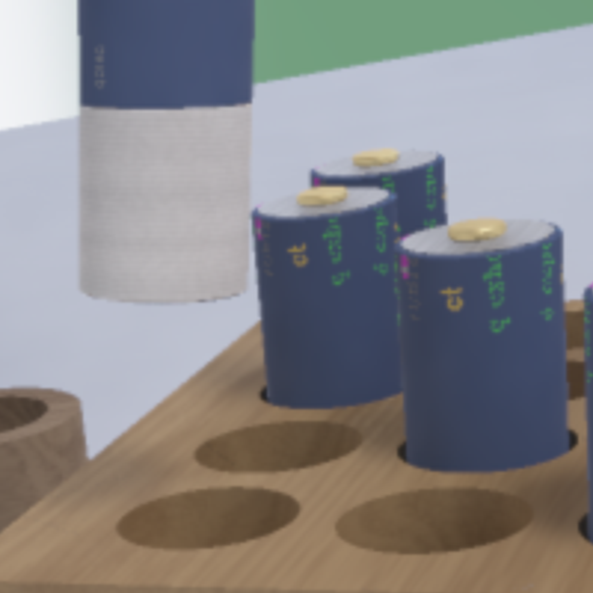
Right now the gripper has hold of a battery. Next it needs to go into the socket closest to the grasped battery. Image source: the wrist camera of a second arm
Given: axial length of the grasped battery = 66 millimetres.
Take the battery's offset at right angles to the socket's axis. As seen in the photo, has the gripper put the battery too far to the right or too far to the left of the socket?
It has put it too far to the left.

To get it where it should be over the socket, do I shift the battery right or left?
right

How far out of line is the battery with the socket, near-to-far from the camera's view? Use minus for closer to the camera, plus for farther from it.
+5.2 mm

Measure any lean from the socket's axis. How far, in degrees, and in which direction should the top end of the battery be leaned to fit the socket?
7° to the left

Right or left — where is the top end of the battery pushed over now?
It is pushed over to the right.

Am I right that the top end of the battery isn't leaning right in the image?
No

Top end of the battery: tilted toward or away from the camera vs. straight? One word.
away
